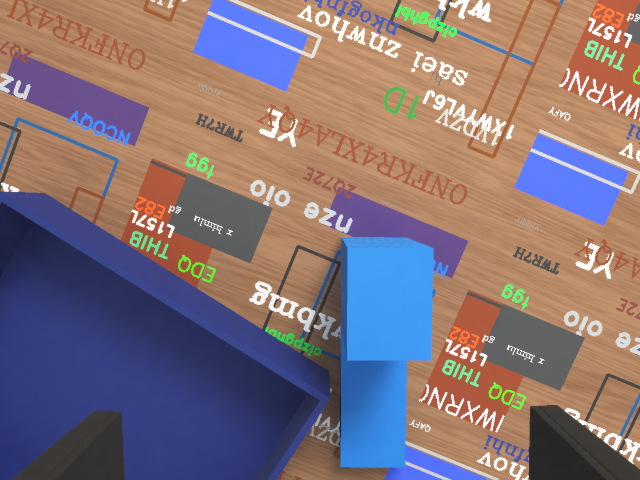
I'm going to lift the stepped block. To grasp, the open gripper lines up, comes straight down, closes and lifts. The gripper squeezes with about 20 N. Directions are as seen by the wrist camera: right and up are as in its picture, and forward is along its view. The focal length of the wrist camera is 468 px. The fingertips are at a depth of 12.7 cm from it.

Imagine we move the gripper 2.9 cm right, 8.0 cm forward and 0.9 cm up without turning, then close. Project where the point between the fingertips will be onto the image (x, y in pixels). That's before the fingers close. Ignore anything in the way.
(390, 346)

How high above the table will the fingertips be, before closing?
7.8 cm

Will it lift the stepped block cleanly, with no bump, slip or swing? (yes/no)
no
